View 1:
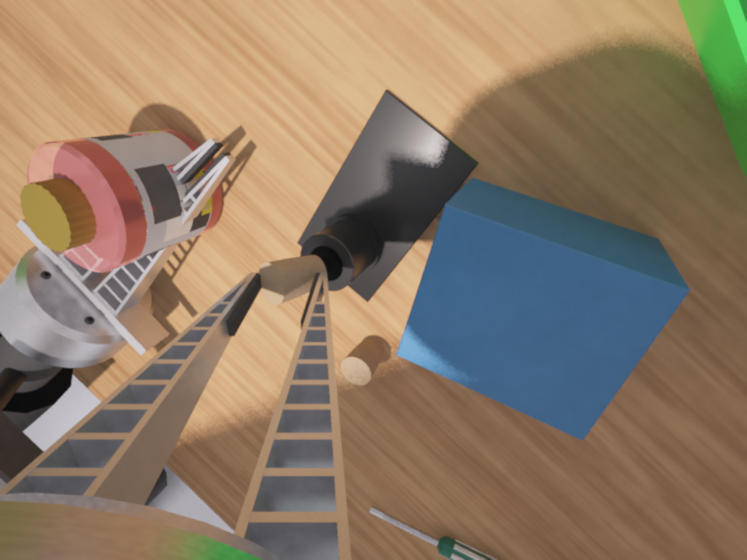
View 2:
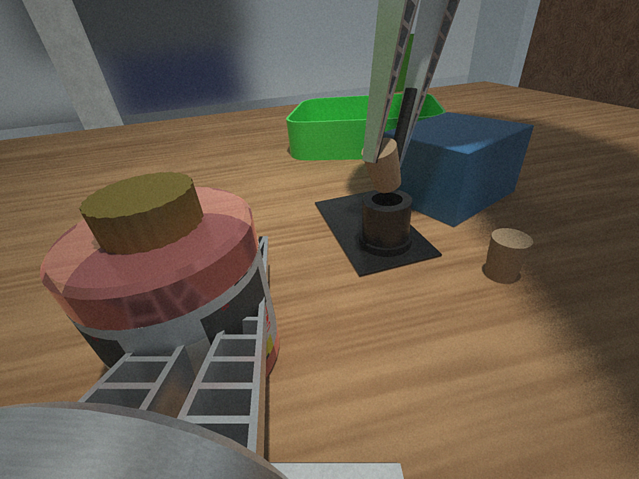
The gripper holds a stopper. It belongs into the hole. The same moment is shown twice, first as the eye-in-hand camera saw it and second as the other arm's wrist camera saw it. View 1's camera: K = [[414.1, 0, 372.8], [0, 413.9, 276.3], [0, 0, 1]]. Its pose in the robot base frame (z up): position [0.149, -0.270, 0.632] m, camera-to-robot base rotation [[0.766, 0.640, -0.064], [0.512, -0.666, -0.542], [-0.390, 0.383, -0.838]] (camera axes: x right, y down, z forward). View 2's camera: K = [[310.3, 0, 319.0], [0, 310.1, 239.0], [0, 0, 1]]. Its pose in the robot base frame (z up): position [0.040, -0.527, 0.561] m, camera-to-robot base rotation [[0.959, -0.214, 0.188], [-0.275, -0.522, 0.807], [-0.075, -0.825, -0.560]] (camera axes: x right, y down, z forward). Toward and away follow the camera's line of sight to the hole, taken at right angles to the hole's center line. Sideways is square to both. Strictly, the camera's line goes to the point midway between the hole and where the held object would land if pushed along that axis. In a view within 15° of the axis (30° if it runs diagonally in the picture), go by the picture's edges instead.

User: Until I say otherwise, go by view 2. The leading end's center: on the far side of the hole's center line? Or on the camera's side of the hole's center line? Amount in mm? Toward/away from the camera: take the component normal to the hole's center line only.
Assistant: 0 mm

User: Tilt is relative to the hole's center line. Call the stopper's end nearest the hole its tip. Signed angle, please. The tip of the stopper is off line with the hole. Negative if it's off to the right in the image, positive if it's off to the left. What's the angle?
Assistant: -13°

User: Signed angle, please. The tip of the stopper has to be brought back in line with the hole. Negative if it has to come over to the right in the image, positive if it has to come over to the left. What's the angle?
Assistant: 13°

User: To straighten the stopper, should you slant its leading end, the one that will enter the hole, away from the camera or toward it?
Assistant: toward

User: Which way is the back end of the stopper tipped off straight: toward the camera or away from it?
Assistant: The back end is tipped toward the camera.
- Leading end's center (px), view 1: [315, 271]
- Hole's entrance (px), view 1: [325, 263]
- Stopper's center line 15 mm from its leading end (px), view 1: [288, 279]
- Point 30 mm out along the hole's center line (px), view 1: [289, 290]
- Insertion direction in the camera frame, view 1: [0.39, -0.38, 0.84]
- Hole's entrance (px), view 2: [387, 198]
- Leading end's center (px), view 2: [387, 184]
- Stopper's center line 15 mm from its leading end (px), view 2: [382, 162]
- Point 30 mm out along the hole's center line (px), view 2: [389, 147]
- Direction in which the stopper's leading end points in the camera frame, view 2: [0.35, 0.65, 0.68]
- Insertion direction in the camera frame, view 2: [0.07, 0.83, 0.56]
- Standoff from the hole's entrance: 9 mm
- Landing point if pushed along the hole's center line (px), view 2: [387, 198]
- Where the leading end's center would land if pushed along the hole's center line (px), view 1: [325, 263]
